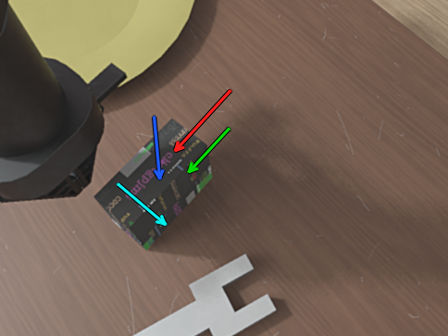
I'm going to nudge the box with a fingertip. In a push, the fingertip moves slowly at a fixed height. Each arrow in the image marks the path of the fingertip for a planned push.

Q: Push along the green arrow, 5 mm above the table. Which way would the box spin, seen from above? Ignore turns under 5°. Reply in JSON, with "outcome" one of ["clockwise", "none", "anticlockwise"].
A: {"outcome": "none"}
